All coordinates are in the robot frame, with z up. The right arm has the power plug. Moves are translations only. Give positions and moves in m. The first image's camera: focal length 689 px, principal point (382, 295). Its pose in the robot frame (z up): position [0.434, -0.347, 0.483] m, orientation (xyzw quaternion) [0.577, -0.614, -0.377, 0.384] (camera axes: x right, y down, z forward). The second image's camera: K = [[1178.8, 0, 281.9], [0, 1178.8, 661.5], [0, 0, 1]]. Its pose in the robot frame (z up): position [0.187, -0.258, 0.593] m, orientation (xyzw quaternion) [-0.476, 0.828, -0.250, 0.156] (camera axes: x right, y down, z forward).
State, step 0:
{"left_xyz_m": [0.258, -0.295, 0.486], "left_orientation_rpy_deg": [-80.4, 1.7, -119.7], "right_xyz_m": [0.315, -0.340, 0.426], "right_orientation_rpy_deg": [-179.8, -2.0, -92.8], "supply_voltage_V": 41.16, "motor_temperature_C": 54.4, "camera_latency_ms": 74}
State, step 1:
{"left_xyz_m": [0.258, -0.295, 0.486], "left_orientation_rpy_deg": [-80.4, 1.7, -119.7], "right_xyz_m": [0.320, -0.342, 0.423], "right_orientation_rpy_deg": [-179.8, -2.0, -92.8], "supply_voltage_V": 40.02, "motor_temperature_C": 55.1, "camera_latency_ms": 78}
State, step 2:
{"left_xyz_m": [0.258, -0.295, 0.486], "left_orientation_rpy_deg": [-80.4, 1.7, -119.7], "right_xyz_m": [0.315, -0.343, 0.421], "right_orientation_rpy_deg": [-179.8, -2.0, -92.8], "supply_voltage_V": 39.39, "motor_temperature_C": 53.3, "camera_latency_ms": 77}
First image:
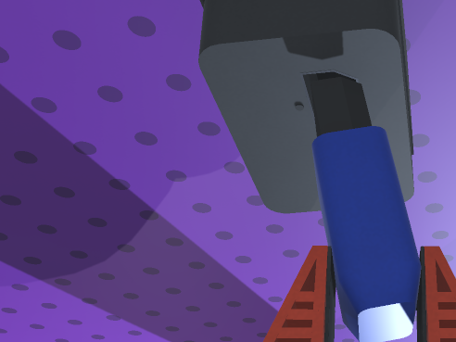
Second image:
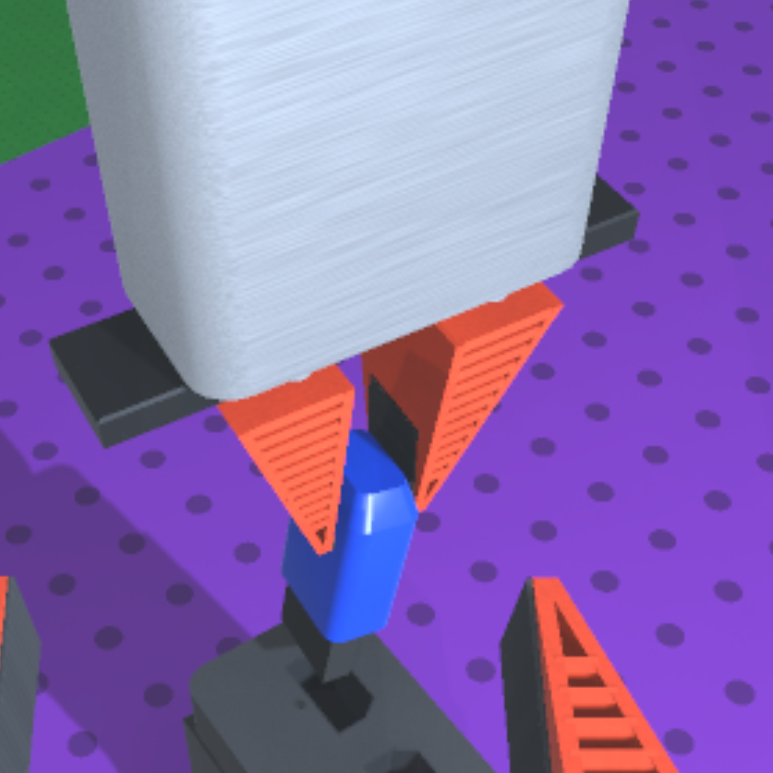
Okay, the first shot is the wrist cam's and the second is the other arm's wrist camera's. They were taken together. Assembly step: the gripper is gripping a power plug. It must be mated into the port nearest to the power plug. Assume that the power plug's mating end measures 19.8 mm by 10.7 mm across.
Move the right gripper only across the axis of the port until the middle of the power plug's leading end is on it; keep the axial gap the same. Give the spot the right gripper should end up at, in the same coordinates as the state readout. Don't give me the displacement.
[0.308, -0.342, 0.421]
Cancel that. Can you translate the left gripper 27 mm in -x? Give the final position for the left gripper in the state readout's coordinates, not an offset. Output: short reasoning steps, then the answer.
Now at [0.258, -0.295, 0.486]
Move by [-0.027, 0.000, 0.000]
x: 0.258 - 0.027 = 0.231
y: -0.295 + 0.000 = -0.295
z: 0.486 + 0.000 = 0.486
So: [0.231, -0.295, 0.486]
